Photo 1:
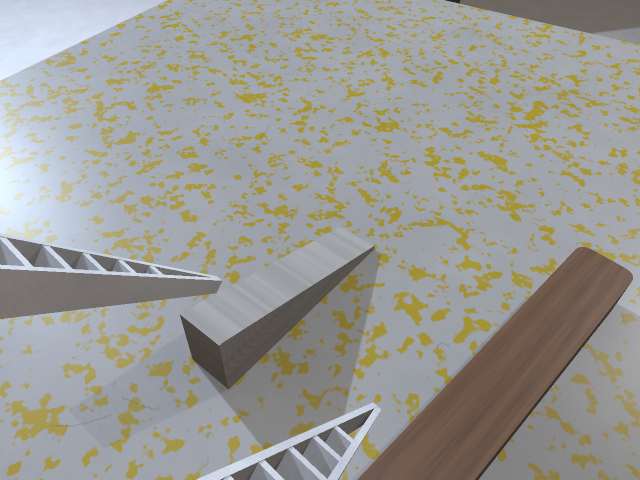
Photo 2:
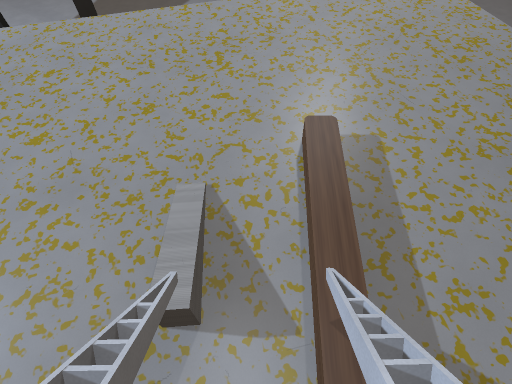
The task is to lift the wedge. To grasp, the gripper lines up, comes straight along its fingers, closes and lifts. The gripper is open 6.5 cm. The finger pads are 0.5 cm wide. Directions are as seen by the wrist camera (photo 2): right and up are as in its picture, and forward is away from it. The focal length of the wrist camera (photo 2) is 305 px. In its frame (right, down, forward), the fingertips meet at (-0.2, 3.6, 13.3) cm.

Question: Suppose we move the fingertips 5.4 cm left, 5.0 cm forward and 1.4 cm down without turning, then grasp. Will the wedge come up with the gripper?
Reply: Yes.

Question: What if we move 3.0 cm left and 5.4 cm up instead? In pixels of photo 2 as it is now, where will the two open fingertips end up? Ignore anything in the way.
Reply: (110, 153) and (258, 149)

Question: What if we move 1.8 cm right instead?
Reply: (218, 276) and (367, 273)
